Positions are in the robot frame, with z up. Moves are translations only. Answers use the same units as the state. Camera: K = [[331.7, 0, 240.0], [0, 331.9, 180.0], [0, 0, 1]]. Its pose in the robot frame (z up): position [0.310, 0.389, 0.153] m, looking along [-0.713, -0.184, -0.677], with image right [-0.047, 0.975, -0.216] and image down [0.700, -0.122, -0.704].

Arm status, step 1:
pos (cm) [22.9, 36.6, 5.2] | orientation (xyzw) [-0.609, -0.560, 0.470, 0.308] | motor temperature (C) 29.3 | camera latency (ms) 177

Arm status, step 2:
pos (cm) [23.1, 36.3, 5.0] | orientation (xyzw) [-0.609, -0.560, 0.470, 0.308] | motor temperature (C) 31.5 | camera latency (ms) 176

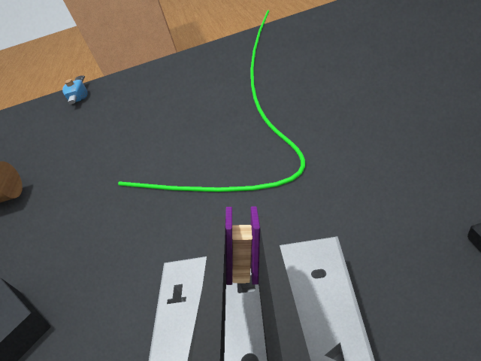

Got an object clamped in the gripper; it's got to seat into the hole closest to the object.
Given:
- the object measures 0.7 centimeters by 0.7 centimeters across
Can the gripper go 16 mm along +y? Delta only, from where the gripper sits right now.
[0.0, 1.6, 0.0]
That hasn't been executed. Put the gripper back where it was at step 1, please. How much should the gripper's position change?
[-0.2, 0.3, 0.2]
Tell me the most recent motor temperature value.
31.5 C
